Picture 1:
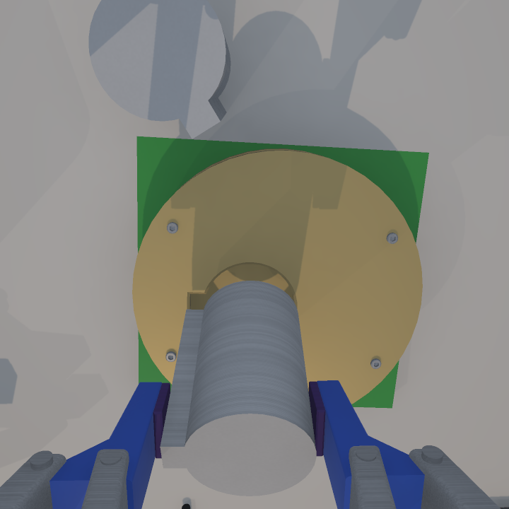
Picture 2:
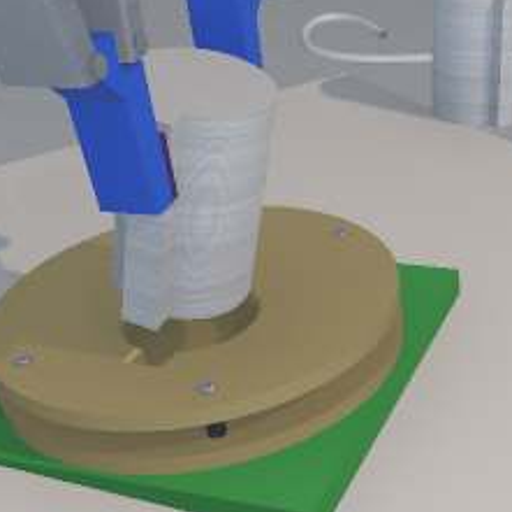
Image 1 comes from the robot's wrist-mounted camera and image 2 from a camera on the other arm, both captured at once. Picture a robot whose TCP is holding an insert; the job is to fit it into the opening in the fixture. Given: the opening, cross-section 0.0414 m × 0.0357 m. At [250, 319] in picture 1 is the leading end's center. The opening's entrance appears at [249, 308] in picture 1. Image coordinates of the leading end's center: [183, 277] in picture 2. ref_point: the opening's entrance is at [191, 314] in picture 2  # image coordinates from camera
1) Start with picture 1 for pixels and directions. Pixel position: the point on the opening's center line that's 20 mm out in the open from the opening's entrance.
[250, 329]

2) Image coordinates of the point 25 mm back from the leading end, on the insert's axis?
[250, 370]

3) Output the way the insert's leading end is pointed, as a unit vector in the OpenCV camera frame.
[-0.01, -0.52, 0.85]

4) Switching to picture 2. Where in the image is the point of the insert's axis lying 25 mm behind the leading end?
[190, 196]

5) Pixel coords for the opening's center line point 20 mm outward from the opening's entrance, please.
[176, 248]

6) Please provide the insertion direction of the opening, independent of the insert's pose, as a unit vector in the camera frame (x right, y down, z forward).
[0.06, 0.86, 0.51]

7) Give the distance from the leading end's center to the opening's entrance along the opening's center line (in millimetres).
11

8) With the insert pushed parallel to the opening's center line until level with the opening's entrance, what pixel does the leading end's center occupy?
[191, 314]

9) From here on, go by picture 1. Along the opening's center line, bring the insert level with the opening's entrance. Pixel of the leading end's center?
[249, 308]

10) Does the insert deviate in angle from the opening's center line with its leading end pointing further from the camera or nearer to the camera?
Nearer

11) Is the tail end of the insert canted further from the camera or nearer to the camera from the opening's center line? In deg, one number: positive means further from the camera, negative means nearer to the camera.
17

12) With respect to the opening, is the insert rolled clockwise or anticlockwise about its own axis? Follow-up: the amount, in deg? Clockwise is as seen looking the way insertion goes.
3° anticlockwise

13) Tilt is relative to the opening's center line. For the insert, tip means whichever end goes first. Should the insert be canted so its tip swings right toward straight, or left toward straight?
Left

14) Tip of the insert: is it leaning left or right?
Right.

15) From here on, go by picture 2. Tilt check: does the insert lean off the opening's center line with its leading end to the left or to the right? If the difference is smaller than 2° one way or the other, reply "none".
Left
